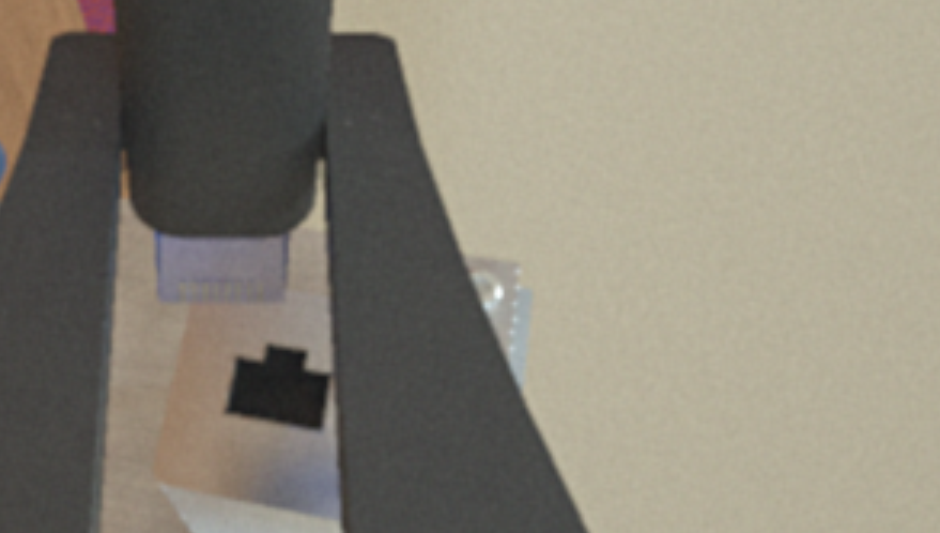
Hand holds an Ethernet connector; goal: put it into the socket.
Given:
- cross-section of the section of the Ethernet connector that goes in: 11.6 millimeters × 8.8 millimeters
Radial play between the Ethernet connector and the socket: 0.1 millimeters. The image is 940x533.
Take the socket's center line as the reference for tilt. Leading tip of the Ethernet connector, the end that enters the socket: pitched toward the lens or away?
Toward the lens
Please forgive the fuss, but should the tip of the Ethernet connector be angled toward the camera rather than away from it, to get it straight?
No
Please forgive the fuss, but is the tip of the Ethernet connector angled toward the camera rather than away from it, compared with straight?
Yes
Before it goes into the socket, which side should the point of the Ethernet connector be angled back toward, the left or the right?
It should be angled back toward the right.
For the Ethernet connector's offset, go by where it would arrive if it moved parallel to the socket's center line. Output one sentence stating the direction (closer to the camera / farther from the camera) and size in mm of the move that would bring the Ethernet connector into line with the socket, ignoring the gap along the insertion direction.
Move it 1.0 mm farther from the camera.
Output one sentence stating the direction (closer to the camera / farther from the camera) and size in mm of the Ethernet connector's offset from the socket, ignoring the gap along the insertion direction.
The Ethernet connector is 1.0 mm closer to the camera.
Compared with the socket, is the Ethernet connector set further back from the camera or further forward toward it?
Further forward
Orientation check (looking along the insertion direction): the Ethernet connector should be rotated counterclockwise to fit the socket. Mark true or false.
False
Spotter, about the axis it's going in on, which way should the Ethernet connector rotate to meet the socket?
Clockwise
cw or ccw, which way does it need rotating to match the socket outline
cw
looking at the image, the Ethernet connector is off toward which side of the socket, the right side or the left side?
the left side
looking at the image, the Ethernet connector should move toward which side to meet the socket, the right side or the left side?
the right side
